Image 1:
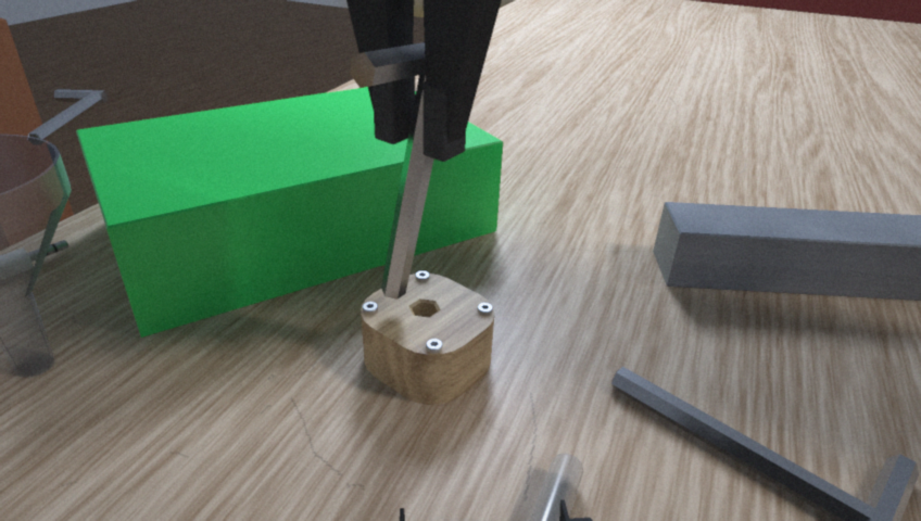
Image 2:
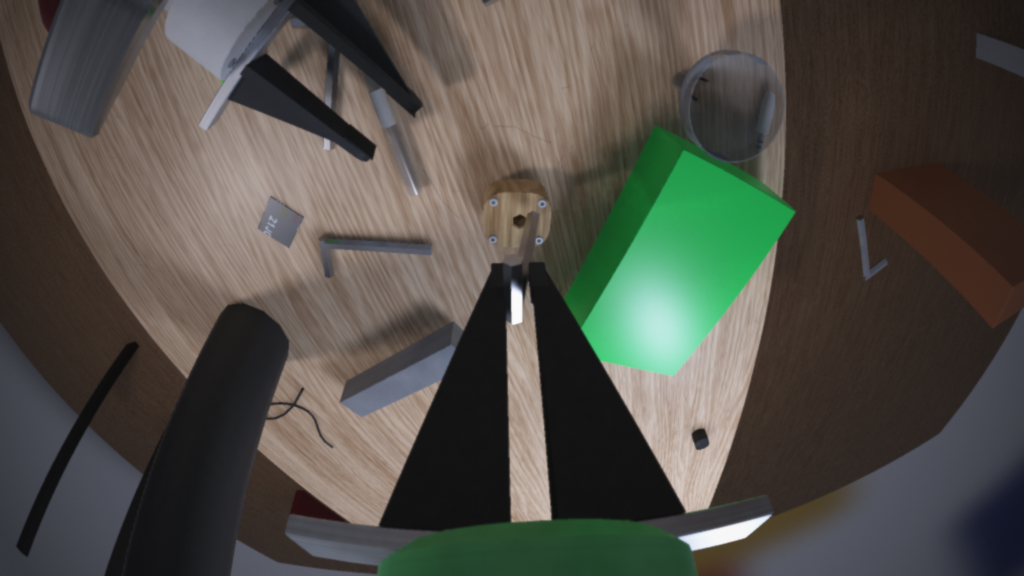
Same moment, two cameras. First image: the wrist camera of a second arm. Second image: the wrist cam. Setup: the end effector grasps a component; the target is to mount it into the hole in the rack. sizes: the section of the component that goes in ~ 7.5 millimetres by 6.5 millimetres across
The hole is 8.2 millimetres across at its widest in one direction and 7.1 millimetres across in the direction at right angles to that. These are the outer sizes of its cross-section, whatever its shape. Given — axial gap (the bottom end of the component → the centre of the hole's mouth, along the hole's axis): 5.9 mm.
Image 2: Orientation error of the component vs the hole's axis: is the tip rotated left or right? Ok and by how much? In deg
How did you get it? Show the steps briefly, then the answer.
Tip at [533, 216]
50 mm back along its center line: [521, 276]
If it were straight, that would be at [541, 270]
The difference has a component of 21.1 px left
At about 2.35 px/mm, that's 21.1 / 2.35 = 9.0 mm
Its tail end leans asin(9.0 / 50) = 10° that way, so its tip points right
So: Right, 10 degrees
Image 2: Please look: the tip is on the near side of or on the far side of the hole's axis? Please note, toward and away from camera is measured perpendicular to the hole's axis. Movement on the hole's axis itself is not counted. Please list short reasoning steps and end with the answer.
Image 2: tip at [533, 216], hole at [519, 221]
Image 1: tip at [393, 292], hole at [424, 307]
Let g be the gap along the axis, d the offset away from image 2's camera, and s the offset to the right in image 2
s ≈ 7.7 mm
In image 2 it looks -2.1 mm out along the axis: 0.47 g + 0.88 d - 0.03 s = -2.1
In image 1 it looks 4.7 mm out along the axis: 0.8 g + 0.5 d + 0.33 s = 4.7
Solving: g = 6.0 mm, d = -5.4 mm
So: Near side
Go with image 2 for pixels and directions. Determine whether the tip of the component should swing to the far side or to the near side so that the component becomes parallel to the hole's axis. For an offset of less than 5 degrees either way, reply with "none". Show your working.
Tip at [533, 216]
50 mm back along its center line: [521, 276]
If it were straight, that would be at [541, 270]
The difference has a component of 4.5 px to the far side
At about 1.91 px/mm, that's 4.5 / 1.91 = 2.4 mm
Its tail end leans asin(2.4 / 50) = 3° that way, so its tip points to the near side
So: none
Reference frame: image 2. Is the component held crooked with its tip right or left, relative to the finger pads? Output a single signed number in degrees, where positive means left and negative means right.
-10
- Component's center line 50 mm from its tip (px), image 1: [422, 139]
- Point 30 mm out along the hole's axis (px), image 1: [424, 221]
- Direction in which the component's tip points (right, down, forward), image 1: [-0.21, 0.79, 0.57]
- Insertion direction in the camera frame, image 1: [-0.03, 0.84, 0.54]
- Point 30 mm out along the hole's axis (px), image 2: [522, 250]
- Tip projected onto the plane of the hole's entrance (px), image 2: [532, 211]
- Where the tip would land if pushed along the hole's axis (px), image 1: [393, 308]
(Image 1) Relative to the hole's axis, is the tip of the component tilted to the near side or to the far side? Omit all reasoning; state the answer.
Far side
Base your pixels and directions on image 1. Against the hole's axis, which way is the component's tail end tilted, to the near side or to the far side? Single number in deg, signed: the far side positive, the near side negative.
-4
